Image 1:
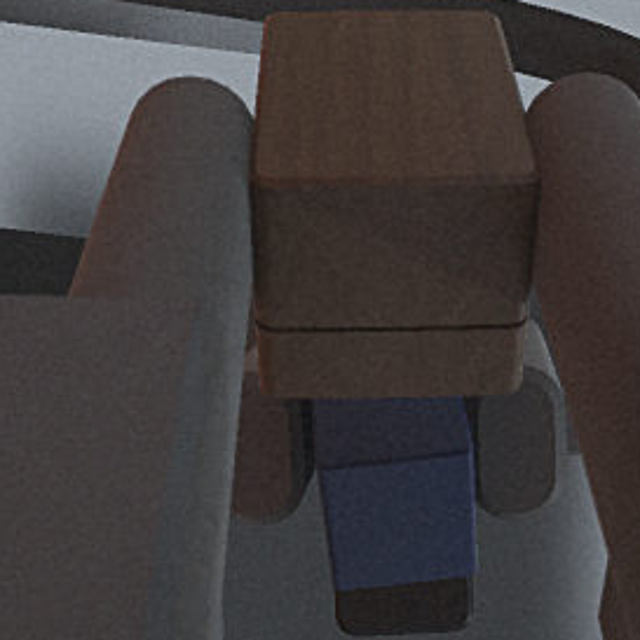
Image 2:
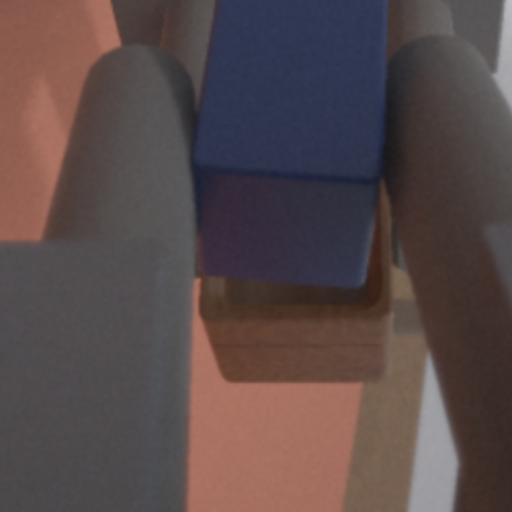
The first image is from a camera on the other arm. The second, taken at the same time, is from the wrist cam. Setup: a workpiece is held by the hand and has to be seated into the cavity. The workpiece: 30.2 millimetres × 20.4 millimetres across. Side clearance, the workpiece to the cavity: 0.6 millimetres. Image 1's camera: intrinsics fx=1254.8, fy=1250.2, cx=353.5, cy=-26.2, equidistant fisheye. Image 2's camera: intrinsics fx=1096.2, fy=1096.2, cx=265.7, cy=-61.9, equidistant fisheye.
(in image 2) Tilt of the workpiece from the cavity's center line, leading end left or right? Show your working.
Leading end at [291, 182]
20 mm back along its center line: [294, 91]
If it were straight, that would be at [280, 97]
The difference has a component of 14.7 px right
At about 8.63 px/mm, that's 14.7 / 8.63 = 1.7 mm
Its back end leans asin(1.7 / 20) = 5° that way, so its leading end points left
Final answer: left
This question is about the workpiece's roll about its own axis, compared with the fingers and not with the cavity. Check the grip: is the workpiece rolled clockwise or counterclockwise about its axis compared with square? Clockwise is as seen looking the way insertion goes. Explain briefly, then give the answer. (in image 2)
Across its leading end, its midline runs from [217, 176] to [364, 187]
Square in the fingers, that would run from [217, 184] to [364, 179]
So it's rolled about 8° clockwise
Final answer: clockwise
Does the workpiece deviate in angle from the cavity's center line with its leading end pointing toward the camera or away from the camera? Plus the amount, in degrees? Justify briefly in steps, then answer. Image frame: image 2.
If it were straight, the workpiece would be seen about 30° from end-on
It's seen about 32° from end-on
Its back end leans 32 - 30 = 2° away from the camera, so its leading end points toward the camera
Final answer: 2° toward
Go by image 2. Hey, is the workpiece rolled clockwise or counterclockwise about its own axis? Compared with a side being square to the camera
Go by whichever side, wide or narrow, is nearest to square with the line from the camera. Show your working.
Across its leading end, its midline runs from [217, 176] to [364, 187]
Square to the camera, that would run from [217, 179] to [364, 184]
So it's rolled about 3° clockwise
Final answer: clockwise
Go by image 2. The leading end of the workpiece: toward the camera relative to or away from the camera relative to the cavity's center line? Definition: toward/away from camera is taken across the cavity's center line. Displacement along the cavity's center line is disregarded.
toward
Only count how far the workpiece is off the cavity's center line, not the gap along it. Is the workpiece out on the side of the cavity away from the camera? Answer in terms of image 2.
No
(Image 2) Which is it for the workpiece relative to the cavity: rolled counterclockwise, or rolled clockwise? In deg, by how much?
3° clockwise
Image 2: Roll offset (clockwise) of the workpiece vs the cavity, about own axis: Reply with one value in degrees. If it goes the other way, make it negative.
3
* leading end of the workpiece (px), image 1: [384, 386]
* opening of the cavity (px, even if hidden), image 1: [384, 291]
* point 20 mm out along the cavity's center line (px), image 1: [381, 410]
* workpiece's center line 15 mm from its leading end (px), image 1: [390, 463]
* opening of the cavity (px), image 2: [297, 206]
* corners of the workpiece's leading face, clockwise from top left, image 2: [230, 88], [369, 98], [359, 286], [203, 273]
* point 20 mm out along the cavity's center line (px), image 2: [289, 139]
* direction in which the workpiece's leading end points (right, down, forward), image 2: [0.00, 0.70, 0.71]
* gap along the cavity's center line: 24.3 mm
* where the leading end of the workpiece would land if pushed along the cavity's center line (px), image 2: [301, 261]
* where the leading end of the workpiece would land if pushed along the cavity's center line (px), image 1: [387, 246]
